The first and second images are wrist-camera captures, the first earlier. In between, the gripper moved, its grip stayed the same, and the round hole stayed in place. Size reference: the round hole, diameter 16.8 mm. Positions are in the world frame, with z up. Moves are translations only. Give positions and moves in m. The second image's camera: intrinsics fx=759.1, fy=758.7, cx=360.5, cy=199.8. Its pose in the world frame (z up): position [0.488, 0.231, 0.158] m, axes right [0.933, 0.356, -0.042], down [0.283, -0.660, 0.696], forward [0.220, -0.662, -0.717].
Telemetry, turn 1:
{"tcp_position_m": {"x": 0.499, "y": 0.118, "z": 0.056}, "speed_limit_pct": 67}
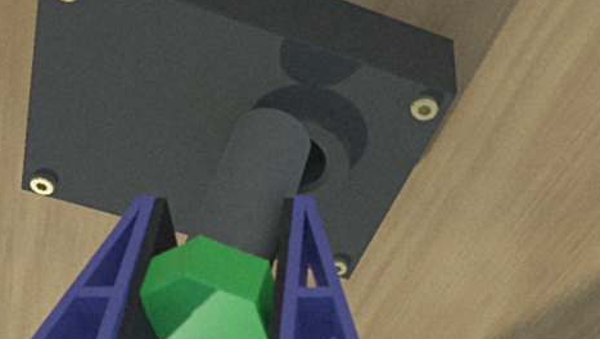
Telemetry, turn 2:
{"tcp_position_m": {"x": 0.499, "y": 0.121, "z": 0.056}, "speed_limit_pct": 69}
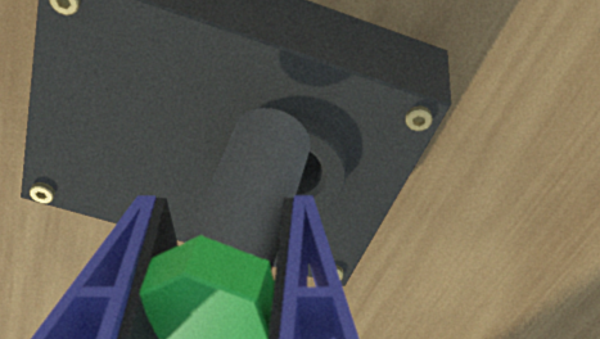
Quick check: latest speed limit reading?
69%
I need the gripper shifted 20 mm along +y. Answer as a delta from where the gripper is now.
{"x": 0.000, "y": 0.020, "z": 0.000}
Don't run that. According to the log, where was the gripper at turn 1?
{"x": 0.499, "y": 0.118, "z": 0.056}
